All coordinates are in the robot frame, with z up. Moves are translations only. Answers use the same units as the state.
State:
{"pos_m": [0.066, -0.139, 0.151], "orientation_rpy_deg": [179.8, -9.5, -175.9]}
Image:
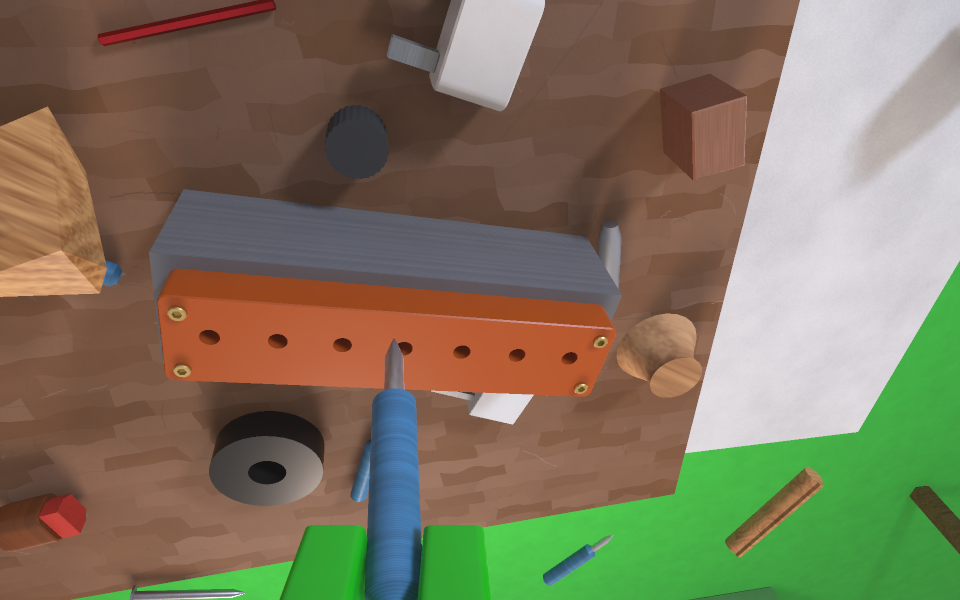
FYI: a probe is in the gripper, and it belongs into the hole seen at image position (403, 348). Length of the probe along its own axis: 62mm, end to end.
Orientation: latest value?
[179.8, -9.5, -175.9]
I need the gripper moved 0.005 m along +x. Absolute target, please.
[0.071, -0.139, 0.151]
